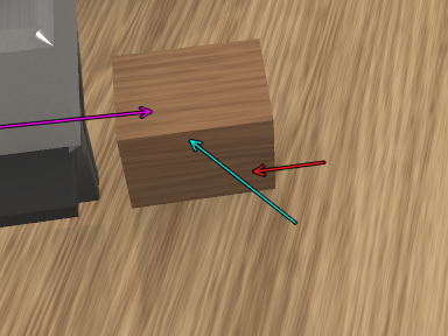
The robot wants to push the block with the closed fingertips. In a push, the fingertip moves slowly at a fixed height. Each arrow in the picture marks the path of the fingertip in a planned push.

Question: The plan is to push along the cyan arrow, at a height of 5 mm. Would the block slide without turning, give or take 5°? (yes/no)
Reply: no
